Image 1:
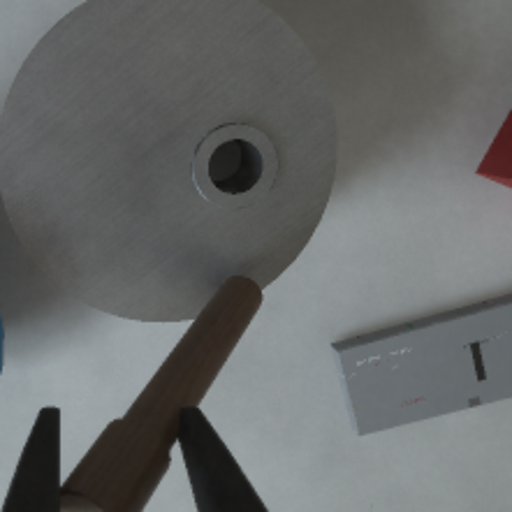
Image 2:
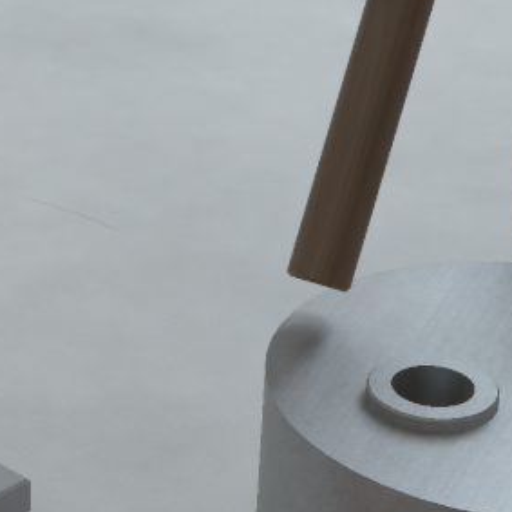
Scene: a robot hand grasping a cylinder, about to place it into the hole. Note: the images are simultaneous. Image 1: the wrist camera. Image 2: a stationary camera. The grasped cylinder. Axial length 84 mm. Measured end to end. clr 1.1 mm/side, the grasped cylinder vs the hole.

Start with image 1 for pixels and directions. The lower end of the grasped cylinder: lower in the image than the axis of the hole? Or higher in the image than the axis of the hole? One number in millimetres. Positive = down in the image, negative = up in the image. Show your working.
Leading end at (241, 293), hole at (235, 166)
Gap along the axis ≈ 4.1 mm
Pushed straight in, it lands at (239, 290)
Its miss has a component of 123.1 px down in the image
Scale that way ≈ 3.88 px/mm
Offset = 123.1 / 3.88 = 31.7 mm
Final answer: 31.7
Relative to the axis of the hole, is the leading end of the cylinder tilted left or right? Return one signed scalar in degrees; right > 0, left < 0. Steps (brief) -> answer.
Leading end at (241, 293)
50 mm back along its center line: (163, 408)
If it were straight, that would be at (282, 360)
The difference has a component of 109.7 px left
At about 5.16 px/mm, that's 109.7 / 5.16 = 21.3 mm
Its tail end leans asin(21.3 / 50) = 25° that way, so its leading end points right
Final answer: 25
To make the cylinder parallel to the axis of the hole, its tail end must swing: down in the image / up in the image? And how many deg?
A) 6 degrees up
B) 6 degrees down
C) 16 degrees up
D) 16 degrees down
C
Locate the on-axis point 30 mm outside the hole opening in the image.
(256, 177)
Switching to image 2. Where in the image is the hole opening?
(433, 385)
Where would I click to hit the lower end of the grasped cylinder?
(317, 284)
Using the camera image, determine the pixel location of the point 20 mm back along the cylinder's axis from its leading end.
(350, 171)
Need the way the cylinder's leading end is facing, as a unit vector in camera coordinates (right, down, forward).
[-0.28, 0.96, -0.01]
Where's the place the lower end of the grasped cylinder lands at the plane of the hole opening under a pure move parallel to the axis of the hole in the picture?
(315, 305)
